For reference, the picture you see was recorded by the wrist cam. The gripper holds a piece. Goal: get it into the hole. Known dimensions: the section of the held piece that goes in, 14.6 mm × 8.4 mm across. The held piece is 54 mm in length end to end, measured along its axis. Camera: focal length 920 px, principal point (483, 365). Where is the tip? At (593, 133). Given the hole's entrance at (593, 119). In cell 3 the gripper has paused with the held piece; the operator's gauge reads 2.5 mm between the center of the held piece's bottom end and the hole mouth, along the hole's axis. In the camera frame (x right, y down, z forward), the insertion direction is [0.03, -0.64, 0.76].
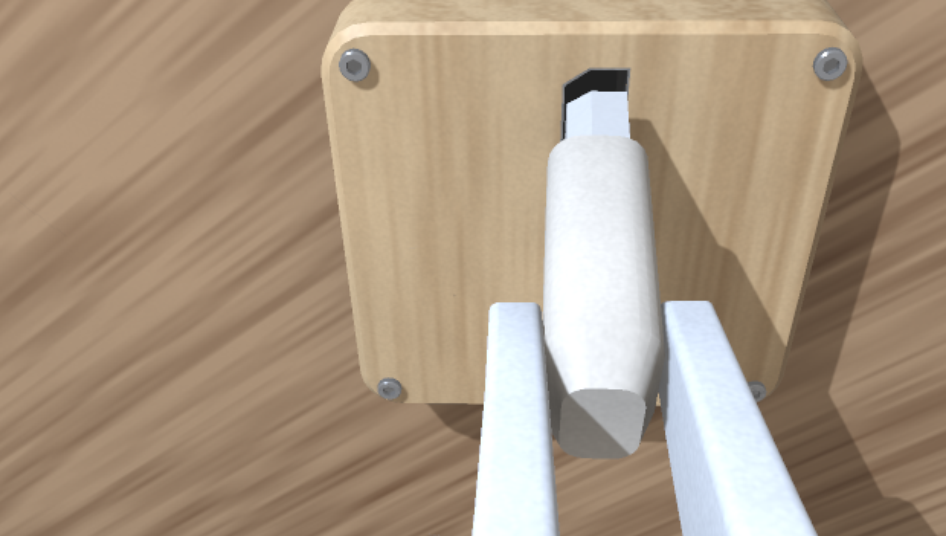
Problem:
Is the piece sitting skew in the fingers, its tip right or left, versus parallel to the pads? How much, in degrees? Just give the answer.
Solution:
right, 3°

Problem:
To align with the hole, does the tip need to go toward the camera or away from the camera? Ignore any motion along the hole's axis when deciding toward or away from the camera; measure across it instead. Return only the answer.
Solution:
toward

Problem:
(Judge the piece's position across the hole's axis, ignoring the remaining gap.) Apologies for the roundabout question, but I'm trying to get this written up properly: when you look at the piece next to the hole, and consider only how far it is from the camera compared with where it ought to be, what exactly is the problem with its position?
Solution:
It's too far from the camera

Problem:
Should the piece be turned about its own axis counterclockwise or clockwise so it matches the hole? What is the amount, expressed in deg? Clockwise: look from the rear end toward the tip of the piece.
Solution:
0°

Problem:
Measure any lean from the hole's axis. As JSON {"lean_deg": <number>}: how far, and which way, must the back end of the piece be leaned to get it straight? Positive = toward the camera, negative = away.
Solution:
{"lean_deg": 9}

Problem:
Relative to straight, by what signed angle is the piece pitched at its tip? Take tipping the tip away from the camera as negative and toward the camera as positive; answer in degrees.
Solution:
+9°

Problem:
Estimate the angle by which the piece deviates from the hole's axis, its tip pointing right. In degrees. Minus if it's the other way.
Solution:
4

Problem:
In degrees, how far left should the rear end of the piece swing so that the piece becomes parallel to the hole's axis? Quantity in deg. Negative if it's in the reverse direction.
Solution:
-4

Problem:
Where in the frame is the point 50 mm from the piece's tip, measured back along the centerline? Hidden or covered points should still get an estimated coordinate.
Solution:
(600, 396)

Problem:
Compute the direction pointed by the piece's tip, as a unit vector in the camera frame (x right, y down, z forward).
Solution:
[0.06, -0.76, 0.65]

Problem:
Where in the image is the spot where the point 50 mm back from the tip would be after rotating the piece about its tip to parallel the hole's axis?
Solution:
(622, 345)

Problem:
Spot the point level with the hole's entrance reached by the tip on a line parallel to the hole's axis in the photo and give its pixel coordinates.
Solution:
(592, 125)

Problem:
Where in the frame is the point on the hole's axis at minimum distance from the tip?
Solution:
(594, 126)
